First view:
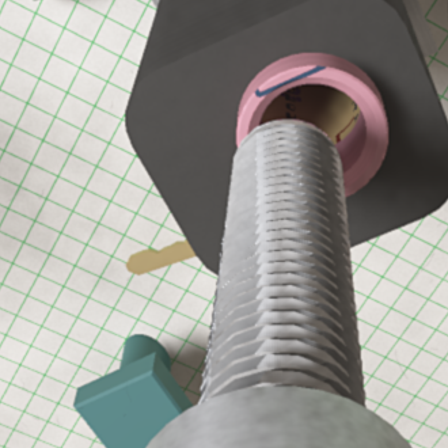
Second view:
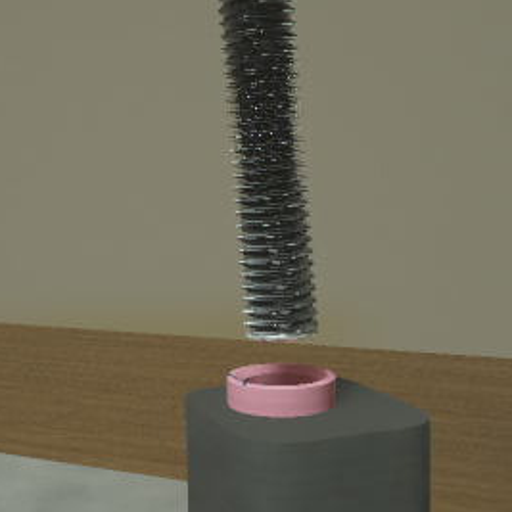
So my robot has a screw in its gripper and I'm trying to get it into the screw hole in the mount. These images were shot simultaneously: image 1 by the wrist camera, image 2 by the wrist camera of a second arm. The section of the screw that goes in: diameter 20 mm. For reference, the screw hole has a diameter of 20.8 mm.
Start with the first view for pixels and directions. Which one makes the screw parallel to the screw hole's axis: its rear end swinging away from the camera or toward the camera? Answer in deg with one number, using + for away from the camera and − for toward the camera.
+3
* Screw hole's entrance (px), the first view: (312, 138)
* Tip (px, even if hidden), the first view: (288, 168)
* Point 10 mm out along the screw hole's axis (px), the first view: (314, 161)
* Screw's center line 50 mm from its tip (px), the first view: (284, 306)
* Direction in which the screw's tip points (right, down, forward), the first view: [0.00, -0.41, 0.91]
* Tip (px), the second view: (281, 333)
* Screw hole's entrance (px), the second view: (280, 374)
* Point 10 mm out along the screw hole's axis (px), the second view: (280, 338)
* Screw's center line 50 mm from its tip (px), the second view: (266, 142)
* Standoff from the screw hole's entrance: 12 mm
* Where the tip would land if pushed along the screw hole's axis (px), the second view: (282, 378)
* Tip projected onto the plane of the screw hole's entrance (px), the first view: (287, 140)
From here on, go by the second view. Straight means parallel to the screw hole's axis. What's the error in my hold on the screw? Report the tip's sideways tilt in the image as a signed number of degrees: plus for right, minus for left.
3°
